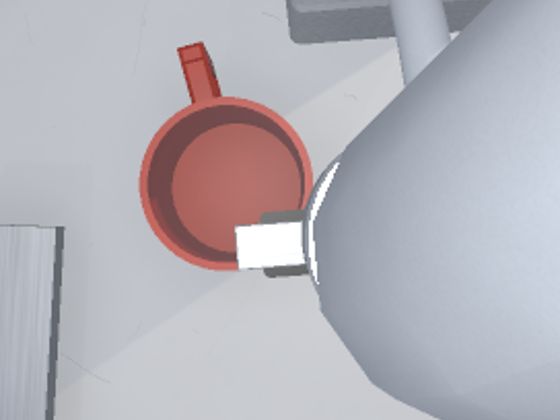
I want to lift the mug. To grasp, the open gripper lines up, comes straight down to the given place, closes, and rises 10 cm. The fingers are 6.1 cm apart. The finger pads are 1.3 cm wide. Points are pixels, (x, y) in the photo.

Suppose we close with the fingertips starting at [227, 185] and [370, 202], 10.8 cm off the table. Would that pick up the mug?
No
